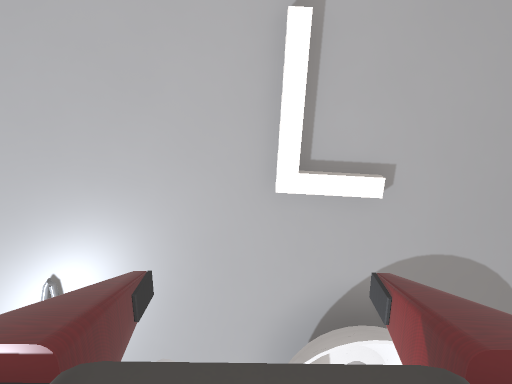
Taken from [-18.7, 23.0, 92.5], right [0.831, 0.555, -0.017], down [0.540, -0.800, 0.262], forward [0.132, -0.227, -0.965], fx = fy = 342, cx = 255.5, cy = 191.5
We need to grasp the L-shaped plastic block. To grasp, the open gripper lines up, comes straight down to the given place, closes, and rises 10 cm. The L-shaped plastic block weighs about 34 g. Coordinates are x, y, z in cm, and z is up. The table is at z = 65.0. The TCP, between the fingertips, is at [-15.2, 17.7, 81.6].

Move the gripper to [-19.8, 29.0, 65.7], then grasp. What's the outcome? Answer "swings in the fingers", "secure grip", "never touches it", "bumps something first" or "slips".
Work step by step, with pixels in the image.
Open fingertips: [241, 17] and [350, 17]
Their height above the table: 0.7 cm
Way in: clear.
The fingers overlap it by 0.4 cm from their tips.
Width at the pads: 1.6 cm
Once gripped, the pads press on it head-on.
Weight: about 34 g
Center of mass: [308, 133], 8.2 cm horizontally from the middle of where it's gripped
The pads can hold that.
Answer: secure grip

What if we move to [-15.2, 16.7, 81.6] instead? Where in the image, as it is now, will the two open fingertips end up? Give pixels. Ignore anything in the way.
[139, 303] and [352, 305]

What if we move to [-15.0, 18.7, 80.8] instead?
[176, 255] and [384, 257]

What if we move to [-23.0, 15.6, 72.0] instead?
[73, 162] and [198, 163]

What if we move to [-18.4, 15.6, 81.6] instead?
[47, 281] and [262, 283]

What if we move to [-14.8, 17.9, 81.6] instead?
[164, 285] and [381, 287]

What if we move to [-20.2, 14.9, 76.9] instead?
[66, 223] and [223, 224]
